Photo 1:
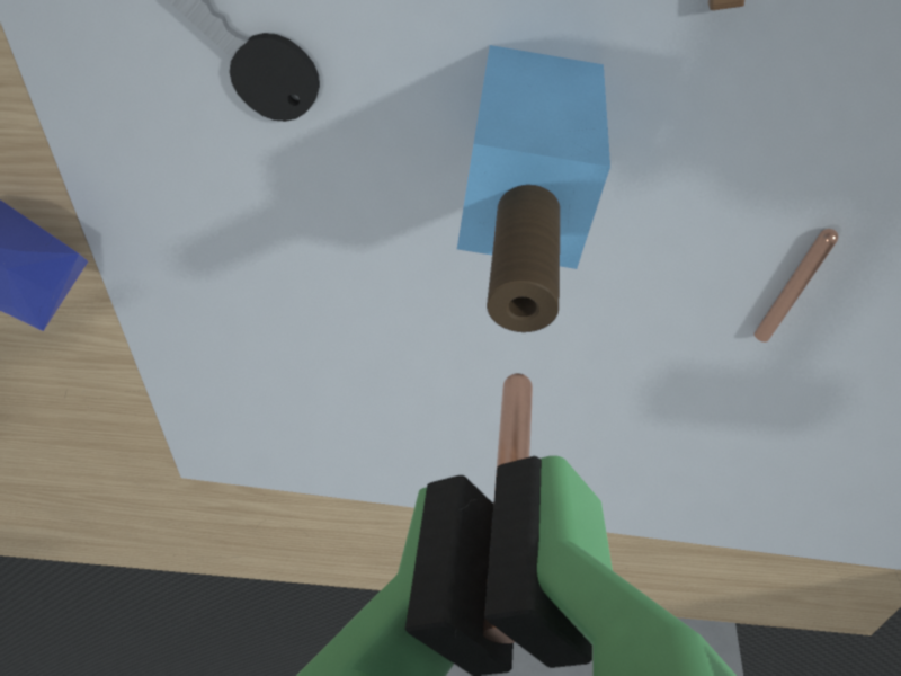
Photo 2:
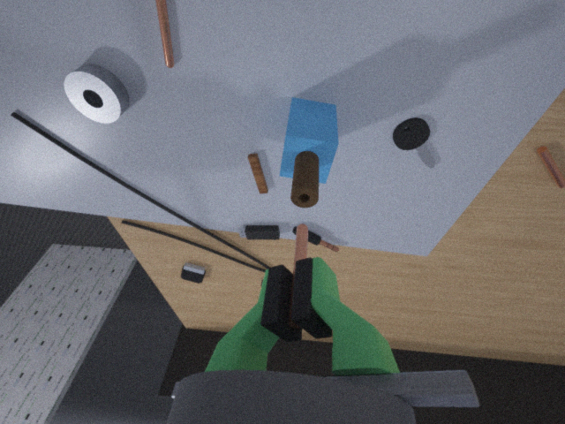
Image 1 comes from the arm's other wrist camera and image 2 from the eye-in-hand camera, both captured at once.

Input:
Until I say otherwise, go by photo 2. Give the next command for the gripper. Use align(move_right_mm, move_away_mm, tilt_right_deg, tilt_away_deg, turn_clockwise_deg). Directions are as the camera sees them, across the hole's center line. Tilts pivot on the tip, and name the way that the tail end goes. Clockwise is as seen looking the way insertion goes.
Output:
align(0.0, -0.1, 0, 0, 0)
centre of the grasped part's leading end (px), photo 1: (518, 376)
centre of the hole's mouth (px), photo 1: (522, 308)
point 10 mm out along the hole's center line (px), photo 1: (520, 340)
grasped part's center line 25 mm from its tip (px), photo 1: (512, 478)
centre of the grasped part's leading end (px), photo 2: (302, 225)
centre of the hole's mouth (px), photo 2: (304, 198)
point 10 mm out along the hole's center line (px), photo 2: (303, 210)
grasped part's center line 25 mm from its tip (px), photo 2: (300, 264)
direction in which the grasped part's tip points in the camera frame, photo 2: [0.10, -0.73, 0.68]
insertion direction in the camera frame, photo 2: [0.10, -0.73, 0.68]
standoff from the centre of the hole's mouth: 20.5 mm
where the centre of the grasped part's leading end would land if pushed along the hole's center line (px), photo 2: (304, 198)
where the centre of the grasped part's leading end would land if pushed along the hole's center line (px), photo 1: (522, 308)
